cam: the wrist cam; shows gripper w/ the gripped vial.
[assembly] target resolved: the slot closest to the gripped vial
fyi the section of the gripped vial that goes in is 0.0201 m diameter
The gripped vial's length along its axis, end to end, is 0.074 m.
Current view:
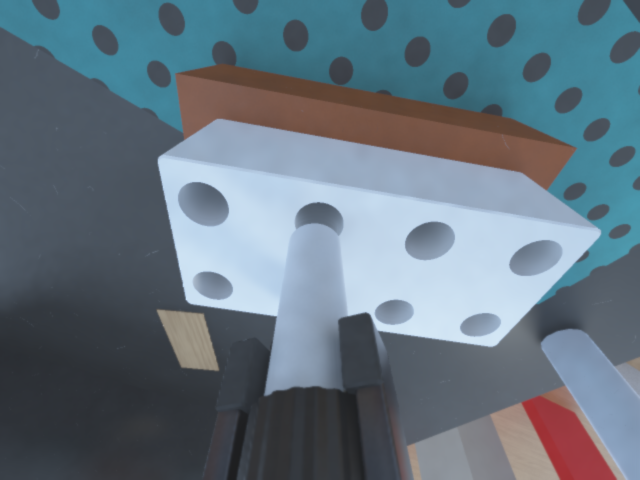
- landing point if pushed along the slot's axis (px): [316, 228]

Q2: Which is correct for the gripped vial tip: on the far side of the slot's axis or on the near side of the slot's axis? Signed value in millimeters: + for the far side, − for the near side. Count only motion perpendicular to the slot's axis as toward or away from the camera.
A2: 2.3

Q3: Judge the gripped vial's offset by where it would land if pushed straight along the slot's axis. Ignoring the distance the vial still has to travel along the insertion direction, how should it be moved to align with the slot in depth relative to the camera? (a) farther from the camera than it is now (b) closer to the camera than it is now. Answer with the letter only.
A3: b

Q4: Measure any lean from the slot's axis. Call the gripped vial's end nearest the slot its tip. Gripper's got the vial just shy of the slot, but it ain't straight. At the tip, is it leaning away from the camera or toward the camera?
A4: Away

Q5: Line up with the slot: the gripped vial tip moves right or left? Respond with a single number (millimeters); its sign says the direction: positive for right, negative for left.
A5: 0.9
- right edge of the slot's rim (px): [343, 226]
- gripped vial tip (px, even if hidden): [314, 244]
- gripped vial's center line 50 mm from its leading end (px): [311, 365]

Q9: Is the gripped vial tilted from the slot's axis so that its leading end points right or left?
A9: left

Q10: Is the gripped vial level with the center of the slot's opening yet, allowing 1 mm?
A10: no
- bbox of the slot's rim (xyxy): [294, 202, 343, 243]
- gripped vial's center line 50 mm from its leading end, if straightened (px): [300, 368]
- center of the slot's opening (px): [319, 224]
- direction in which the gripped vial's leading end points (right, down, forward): [-0.01, -0.57, 0.82]
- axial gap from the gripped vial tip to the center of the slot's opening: 11.1 mm
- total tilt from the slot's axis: 4°
